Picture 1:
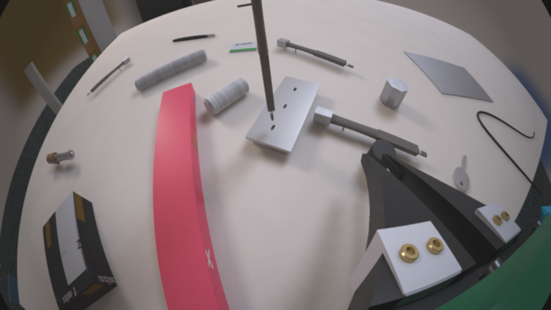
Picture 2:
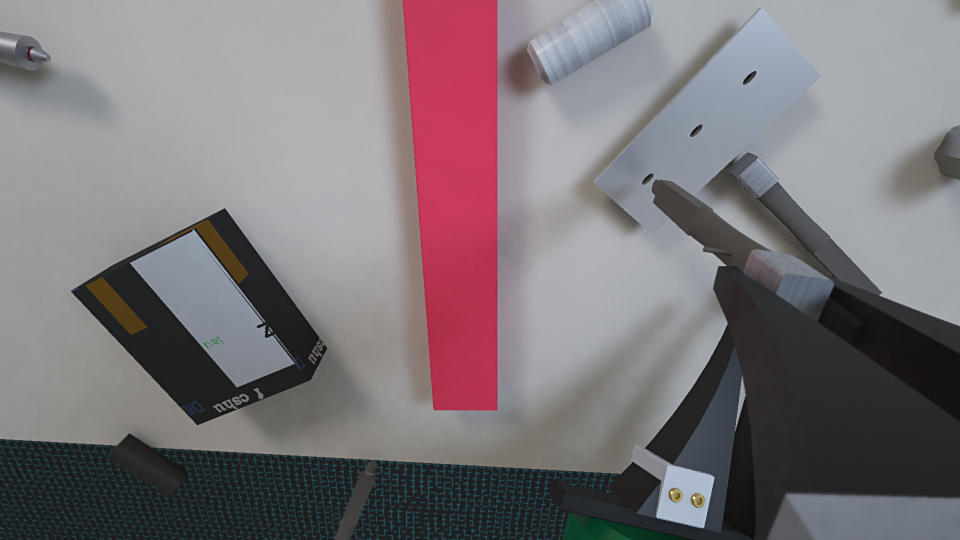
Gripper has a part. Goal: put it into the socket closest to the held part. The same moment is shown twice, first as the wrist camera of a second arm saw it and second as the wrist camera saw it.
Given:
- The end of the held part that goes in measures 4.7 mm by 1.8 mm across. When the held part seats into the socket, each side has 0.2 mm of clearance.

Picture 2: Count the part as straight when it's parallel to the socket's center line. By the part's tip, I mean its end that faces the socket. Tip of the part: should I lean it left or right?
Left.
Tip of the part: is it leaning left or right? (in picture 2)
Right.
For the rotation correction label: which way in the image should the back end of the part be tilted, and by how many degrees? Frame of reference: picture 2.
Right, 2°
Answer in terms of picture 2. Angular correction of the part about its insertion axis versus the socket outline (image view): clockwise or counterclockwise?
clockwise
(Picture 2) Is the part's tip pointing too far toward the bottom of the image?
Yes
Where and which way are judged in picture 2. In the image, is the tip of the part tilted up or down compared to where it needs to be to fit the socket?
down
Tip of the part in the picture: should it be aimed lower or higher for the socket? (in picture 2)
higher
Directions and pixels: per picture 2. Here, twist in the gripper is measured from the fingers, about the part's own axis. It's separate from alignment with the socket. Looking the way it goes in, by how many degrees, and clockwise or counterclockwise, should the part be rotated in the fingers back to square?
It should be rotated 7° counterclockwise back to square.
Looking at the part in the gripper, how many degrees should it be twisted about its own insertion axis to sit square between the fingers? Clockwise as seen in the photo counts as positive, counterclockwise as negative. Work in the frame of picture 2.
-7°
